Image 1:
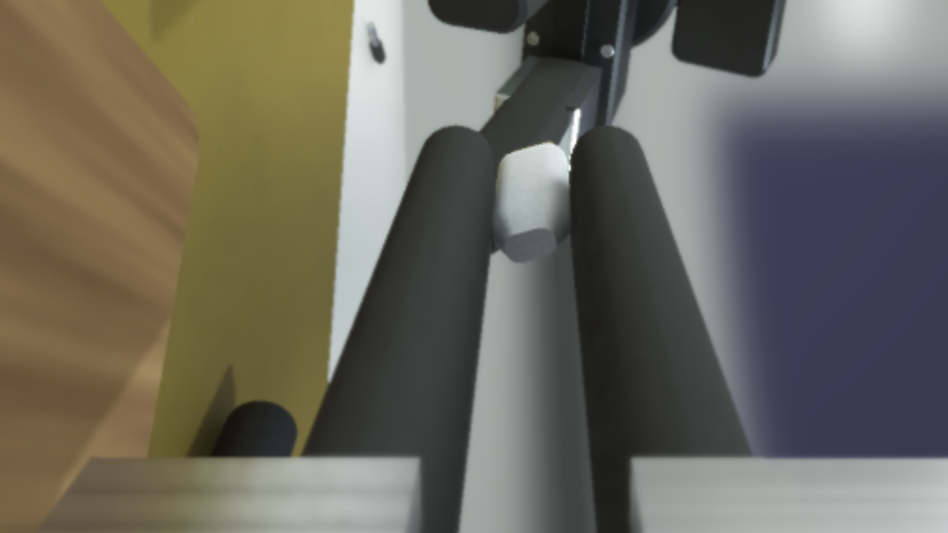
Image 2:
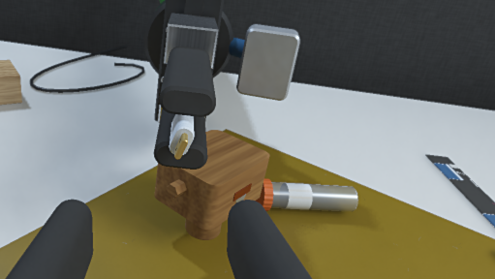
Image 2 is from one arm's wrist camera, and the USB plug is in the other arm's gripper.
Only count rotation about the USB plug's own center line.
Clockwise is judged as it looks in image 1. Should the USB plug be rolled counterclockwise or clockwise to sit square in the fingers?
clockwise

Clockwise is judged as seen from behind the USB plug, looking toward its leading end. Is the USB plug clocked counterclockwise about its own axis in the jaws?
yes

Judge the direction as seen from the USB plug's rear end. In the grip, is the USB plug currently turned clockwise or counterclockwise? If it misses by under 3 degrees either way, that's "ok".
counterclockwise
